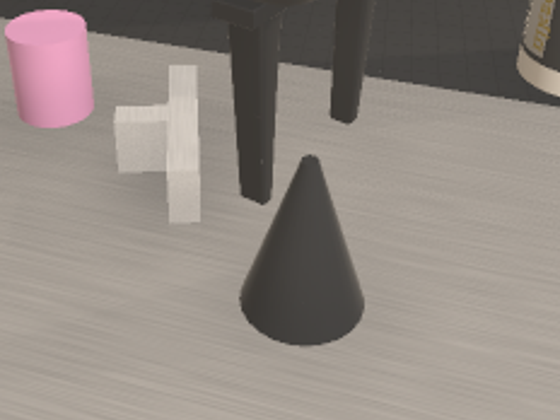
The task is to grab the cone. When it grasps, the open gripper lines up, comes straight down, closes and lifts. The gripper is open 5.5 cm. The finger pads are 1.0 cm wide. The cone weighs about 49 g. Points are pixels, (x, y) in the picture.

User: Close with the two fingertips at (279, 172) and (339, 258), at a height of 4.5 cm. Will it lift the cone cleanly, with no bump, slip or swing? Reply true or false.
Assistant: true
